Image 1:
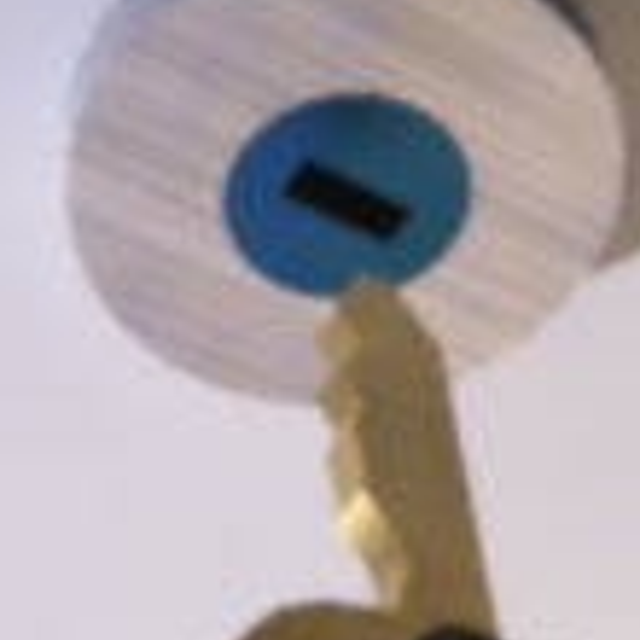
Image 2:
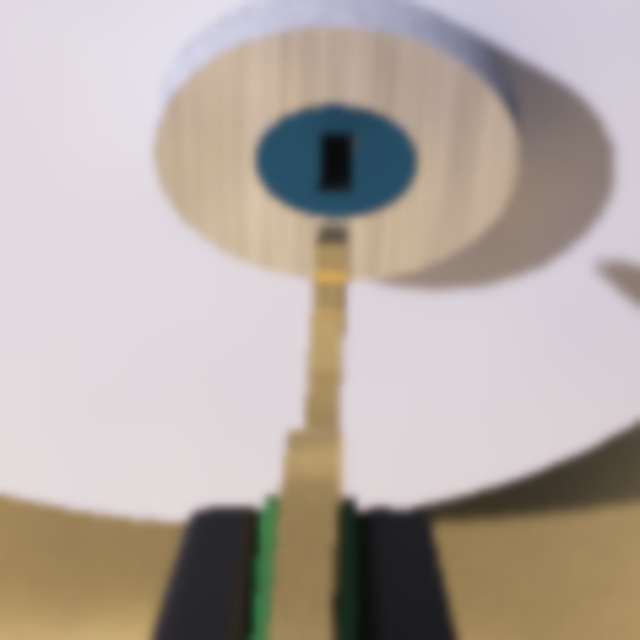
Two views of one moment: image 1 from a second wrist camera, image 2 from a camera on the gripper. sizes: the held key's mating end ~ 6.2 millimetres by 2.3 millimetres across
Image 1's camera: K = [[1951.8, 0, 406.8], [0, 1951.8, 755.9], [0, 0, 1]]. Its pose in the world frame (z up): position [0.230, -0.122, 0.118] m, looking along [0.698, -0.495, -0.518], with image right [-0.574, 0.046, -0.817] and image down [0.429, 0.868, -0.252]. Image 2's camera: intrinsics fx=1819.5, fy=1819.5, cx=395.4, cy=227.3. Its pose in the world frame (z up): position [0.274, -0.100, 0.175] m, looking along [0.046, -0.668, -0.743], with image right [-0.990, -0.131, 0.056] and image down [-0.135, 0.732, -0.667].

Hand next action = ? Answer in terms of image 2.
It's lined up and straight, so guide it straight in.
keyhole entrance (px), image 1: (347, 201)
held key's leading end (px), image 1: (364, 296)
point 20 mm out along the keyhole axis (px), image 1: (397, 504)
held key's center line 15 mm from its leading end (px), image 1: (407, 544)
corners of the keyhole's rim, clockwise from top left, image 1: (305, 155), (416, 209), (388, 245), (278, 193)
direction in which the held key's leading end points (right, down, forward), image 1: [-0.14, -0.83, 0.55]
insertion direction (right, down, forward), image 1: [-0.12, -0.80, 0.58]
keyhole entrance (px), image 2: (336, 163)
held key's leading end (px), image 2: (334, 232)
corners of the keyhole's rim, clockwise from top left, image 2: (320, 131), (354, 133), (351, 193), (318, 192)
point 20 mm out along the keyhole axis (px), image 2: (329, 380)
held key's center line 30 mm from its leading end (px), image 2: (309, 613)
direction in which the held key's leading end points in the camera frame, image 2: [0.03, -0.77, 0.64]
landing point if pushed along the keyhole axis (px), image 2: (336, 163)
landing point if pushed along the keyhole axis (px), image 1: (348, 202)
